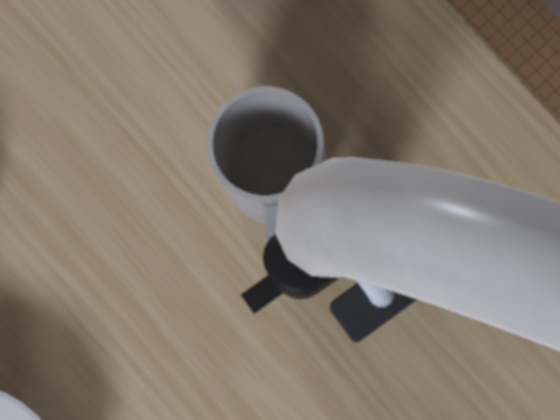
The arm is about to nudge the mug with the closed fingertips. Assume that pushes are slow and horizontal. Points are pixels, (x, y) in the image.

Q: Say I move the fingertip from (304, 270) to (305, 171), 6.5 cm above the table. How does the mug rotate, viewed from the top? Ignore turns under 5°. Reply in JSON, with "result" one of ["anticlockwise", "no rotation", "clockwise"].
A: {"result": "anticlockwise"}

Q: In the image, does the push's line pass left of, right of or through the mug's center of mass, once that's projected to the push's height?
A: Right of it

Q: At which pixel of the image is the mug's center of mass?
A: (272, 170)

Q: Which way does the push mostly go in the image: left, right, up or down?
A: up
